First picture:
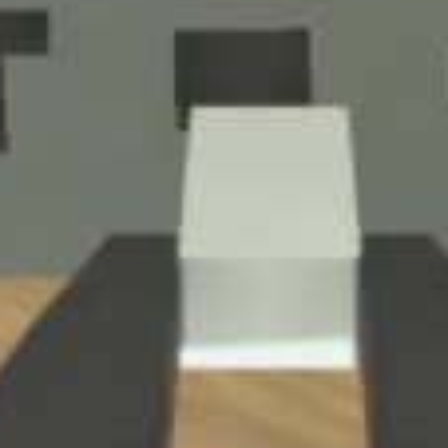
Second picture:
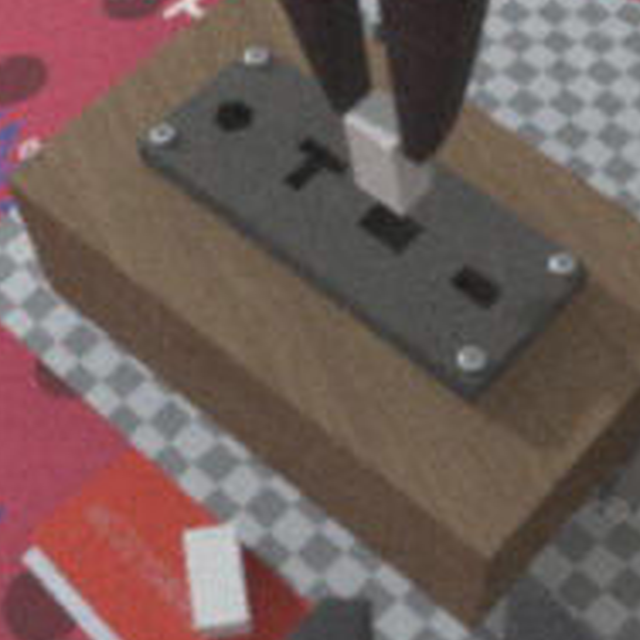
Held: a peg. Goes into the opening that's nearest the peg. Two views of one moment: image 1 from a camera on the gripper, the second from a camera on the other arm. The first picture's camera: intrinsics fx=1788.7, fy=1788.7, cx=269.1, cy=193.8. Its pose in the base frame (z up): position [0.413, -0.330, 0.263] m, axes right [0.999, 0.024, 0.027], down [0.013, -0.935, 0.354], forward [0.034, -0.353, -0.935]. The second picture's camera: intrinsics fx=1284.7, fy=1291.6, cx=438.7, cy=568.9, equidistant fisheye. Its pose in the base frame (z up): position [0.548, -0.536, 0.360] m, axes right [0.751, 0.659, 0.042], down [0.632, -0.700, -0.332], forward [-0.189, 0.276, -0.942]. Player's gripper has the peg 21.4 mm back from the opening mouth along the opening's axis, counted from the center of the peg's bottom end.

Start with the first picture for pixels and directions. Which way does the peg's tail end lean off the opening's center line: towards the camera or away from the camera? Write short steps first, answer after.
If it were straight, the peg would be seen about 20° from end-on
It's seen about 26° from end-on
Its tail end leans 26 - 20 = 6° away from the camera, so its tip points towards the camera
Final answer: away
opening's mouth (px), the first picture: (244, 79)
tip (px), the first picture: (269, 157)
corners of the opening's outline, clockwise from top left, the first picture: (173, 29), (314, 28), (313, 128), (175, 130)
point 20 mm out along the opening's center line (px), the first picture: (247, 138)
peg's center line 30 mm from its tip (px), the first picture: (269, 312)
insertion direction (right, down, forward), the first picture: [-0.03, -0.35, 0.93]
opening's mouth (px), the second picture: (390, 225)
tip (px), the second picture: (394, 186)
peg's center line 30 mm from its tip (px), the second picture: (383, 117)
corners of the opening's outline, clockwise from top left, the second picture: (355, 223), (383, 197), (426, 227), (398, 254)
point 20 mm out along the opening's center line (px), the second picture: (391, 181)
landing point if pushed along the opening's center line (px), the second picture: (393, 233)
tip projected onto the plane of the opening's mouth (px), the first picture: (264, 92)
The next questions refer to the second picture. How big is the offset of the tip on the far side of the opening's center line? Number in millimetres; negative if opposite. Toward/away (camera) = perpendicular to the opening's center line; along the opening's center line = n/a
-2.6
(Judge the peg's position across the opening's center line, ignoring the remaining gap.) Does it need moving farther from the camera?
Yes.
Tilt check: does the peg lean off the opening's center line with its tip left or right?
right
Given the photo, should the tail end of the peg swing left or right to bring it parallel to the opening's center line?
right
